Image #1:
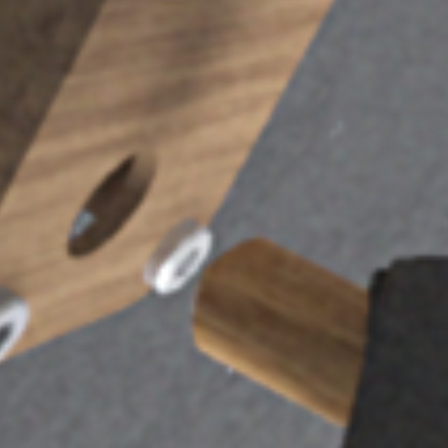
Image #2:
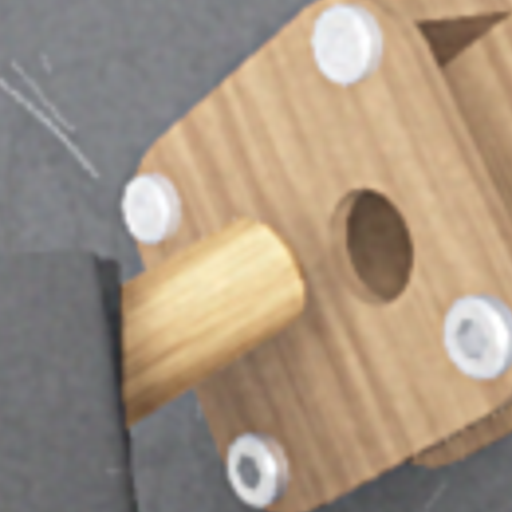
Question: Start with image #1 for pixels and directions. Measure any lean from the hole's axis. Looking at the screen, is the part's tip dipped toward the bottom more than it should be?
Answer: Yes
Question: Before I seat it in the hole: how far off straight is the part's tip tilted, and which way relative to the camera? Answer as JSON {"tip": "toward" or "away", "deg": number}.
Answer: {"tip": "away", "deg": 18.5}
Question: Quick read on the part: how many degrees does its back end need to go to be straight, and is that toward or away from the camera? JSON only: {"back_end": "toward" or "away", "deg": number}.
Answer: {"back_end": "away", "deg": 18.5}
